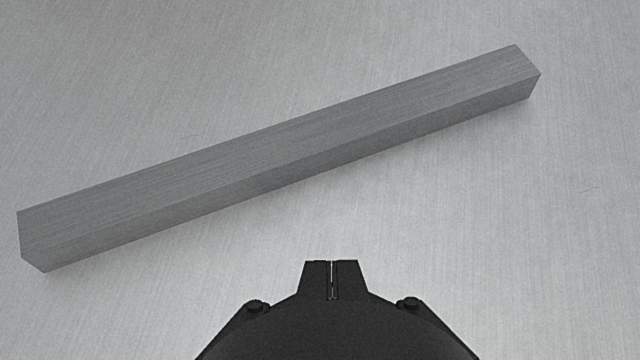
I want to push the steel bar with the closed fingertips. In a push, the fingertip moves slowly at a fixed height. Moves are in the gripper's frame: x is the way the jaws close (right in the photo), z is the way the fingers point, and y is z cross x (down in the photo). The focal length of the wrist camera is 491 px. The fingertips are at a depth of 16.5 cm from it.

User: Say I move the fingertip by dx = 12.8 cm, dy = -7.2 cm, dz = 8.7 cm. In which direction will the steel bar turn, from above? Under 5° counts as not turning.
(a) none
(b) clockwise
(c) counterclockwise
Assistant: a

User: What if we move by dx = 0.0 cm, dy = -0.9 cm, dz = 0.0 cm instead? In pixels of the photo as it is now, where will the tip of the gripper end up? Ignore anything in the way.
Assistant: (331, 248)

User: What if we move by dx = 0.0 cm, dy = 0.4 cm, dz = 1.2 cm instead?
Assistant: (331, 264)
